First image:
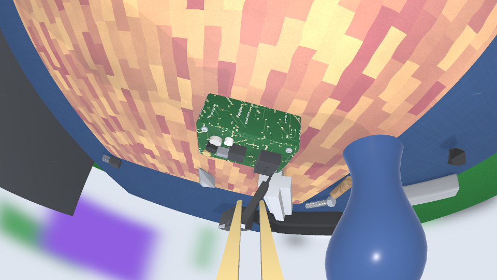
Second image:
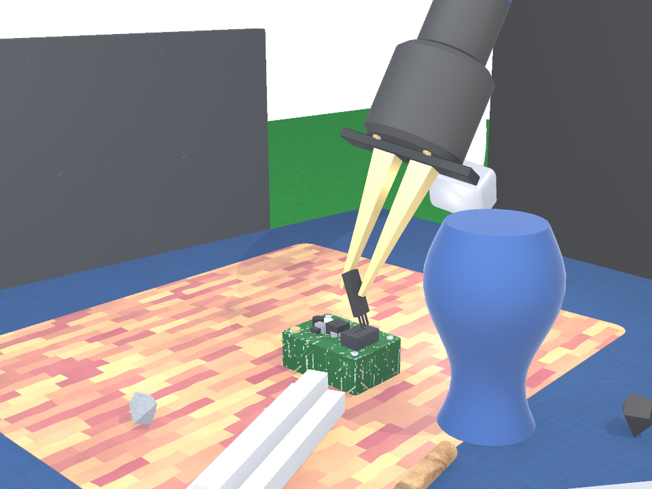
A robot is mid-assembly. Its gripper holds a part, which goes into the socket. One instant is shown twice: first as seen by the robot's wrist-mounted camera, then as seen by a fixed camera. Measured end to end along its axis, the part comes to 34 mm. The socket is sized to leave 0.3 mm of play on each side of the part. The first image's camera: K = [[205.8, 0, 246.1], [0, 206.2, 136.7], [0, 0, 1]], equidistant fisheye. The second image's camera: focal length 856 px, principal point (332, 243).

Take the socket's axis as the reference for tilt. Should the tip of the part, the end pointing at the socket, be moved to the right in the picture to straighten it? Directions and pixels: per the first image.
No
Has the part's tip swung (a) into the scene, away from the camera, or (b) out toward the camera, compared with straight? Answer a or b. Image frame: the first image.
a
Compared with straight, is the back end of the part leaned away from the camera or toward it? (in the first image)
Toward the camera
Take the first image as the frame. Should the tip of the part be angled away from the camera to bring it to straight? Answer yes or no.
no
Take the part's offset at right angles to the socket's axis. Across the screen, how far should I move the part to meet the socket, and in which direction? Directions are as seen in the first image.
4.0 mm to the left
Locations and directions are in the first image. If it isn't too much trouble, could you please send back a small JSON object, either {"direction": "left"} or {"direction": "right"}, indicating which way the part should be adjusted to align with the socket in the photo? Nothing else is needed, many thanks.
{"direction": "left"}
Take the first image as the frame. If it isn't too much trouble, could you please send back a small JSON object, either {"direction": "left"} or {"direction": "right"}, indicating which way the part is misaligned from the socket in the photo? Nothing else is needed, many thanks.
{"direction": "right"}
